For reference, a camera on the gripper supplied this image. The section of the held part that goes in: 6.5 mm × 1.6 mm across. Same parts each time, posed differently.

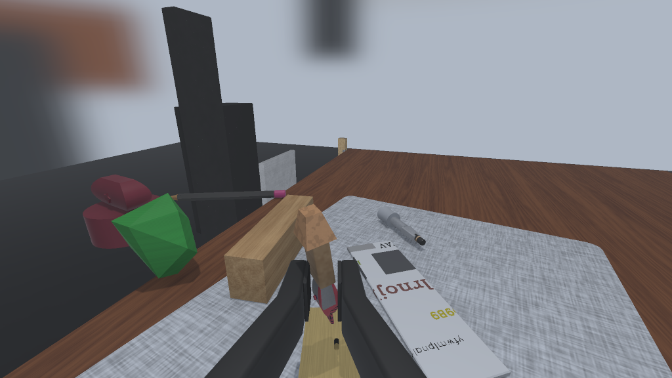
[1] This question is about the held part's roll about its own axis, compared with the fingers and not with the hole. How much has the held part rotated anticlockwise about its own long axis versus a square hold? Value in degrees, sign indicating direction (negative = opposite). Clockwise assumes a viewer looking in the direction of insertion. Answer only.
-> 27.4

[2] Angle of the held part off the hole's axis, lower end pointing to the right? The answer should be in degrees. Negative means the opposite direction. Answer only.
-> 6.9

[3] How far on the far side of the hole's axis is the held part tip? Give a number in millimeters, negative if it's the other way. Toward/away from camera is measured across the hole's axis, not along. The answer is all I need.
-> 0.7

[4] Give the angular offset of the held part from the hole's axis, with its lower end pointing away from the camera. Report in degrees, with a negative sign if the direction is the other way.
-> 7.3

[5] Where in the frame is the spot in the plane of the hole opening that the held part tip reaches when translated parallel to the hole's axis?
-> (330, 342)

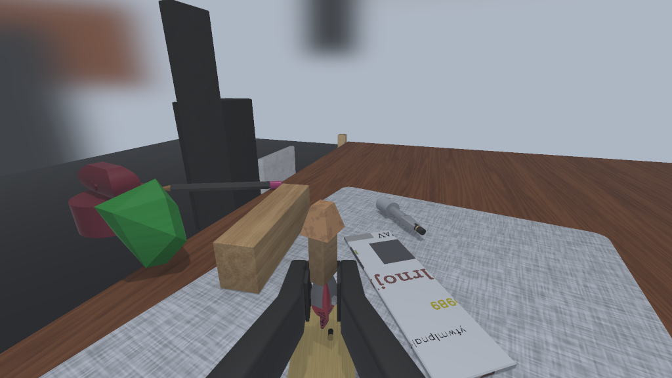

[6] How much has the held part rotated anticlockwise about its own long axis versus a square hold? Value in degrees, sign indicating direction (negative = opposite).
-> -27.9

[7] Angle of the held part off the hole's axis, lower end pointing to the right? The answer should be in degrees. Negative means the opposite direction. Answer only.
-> 0.0

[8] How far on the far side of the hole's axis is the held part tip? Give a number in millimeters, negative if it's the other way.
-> 3.4

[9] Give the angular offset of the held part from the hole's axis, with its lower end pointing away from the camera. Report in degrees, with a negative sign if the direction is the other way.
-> 0.0

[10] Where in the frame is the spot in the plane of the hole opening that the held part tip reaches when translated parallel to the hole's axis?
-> (324, 329)

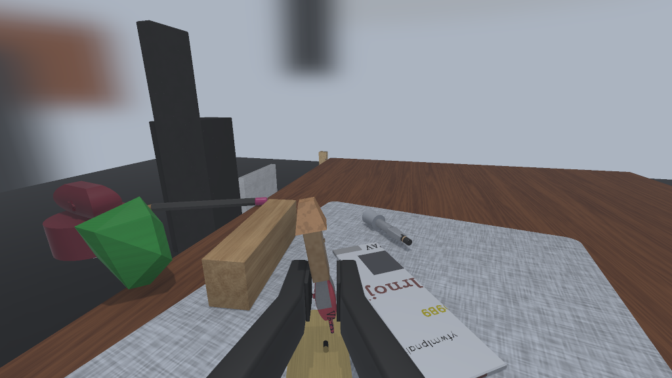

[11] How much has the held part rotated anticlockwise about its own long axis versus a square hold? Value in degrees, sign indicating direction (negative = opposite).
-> 2.6

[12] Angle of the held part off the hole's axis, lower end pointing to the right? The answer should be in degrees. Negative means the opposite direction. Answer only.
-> 9.6

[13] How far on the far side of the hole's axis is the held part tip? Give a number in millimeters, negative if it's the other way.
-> 1.2

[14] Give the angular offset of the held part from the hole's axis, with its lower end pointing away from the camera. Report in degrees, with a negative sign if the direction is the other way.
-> -6.0

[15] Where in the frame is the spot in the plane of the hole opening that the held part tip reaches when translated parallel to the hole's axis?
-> (332, 344)

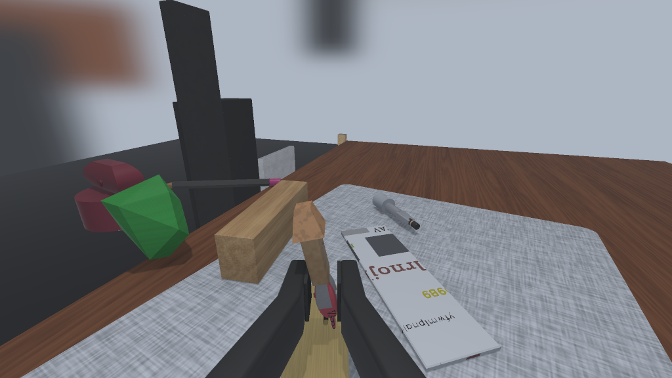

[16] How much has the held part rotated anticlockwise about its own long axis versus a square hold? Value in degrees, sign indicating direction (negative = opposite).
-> 0.0

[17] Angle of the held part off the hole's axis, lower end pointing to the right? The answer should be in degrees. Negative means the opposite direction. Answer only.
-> 11.5

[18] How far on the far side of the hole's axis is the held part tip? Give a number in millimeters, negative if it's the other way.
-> -5.8

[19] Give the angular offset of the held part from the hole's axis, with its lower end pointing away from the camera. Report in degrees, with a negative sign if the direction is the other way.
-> -0.7

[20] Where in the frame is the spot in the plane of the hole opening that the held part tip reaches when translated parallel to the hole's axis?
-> (334, 328)

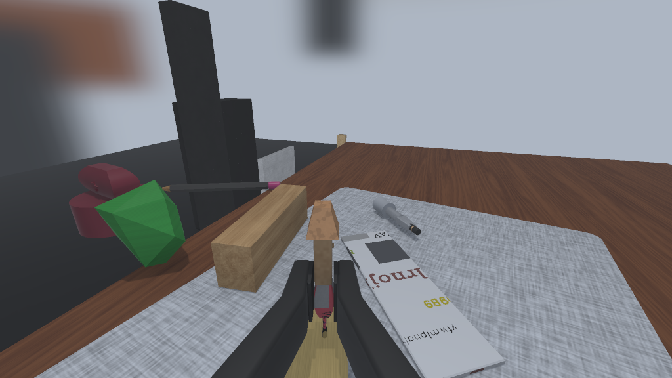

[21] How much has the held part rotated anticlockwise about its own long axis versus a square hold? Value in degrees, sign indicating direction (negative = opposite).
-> 0.0

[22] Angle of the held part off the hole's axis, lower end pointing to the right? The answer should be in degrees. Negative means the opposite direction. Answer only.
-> 0.0

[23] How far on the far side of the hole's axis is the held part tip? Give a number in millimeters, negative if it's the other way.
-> 0.0

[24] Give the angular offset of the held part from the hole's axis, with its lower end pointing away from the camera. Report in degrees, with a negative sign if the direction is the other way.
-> 0.0

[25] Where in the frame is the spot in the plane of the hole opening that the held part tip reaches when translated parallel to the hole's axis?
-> (324, 331)

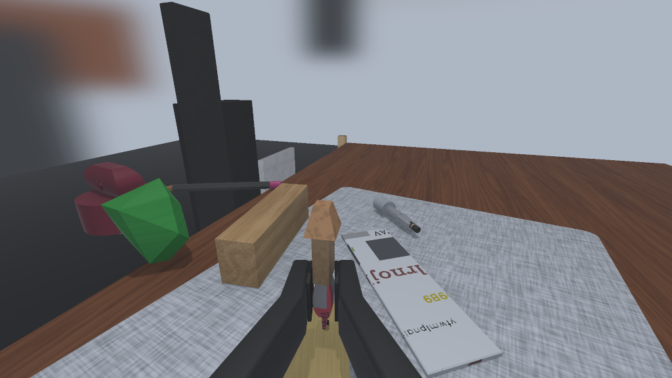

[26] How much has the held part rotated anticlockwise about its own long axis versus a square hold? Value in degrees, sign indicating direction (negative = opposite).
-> -10.1

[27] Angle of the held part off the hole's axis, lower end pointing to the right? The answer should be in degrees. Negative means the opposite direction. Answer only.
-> 0.0

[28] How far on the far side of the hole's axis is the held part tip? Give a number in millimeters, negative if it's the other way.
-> -4.1

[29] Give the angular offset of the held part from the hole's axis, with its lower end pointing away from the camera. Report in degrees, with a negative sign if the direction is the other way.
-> 0.0

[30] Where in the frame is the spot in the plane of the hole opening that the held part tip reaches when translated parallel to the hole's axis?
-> (325, 331)

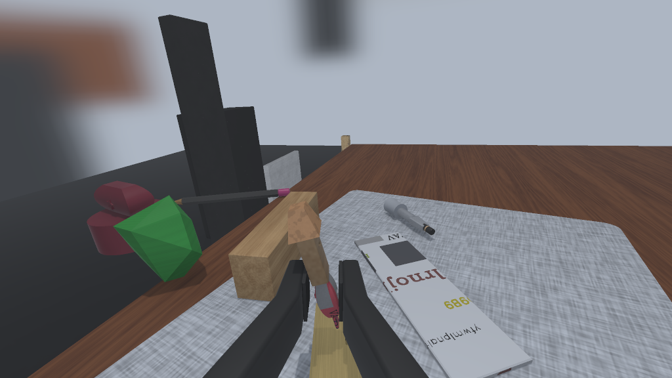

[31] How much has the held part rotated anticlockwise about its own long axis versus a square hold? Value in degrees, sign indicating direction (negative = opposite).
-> -0.2

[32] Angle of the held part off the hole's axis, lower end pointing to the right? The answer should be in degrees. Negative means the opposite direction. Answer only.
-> 11.9

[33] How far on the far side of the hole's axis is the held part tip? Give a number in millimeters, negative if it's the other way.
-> 0.6

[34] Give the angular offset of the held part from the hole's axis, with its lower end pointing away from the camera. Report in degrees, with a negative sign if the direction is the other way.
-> -1.4

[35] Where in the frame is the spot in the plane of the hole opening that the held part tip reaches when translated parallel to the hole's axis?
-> (338, 338)

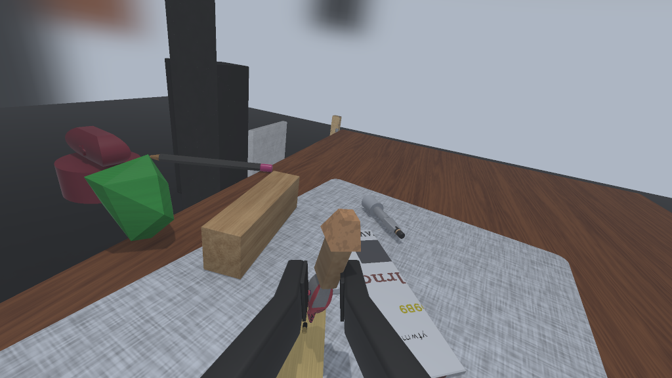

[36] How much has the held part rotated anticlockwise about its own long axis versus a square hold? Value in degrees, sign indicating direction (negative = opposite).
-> 18.9

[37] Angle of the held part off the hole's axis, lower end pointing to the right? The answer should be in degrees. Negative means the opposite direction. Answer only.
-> -8.9

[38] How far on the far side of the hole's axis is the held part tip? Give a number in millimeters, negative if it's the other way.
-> -2.5

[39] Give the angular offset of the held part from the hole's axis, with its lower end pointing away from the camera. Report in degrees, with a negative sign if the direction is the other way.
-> 4.1

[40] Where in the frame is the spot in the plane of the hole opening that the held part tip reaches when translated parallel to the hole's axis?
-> (307, 332)
